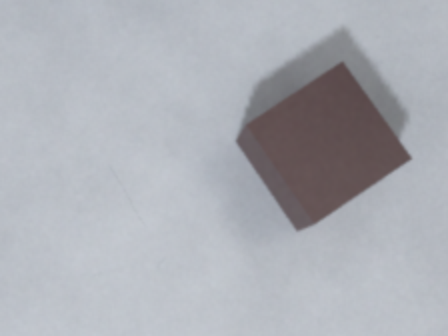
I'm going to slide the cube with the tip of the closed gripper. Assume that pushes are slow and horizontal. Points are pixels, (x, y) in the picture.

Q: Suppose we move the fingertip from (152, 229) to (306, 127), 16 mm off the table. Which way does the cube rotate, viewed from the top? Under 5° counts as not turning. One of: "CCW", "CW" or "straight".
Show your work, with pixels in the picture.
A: In the picture, it goes mostly right.
The center of mass is at (319, 149).
The push's line passes above the center of mass.
Pushing right, above the center of mass, turns it clockwise.
Answer: CW
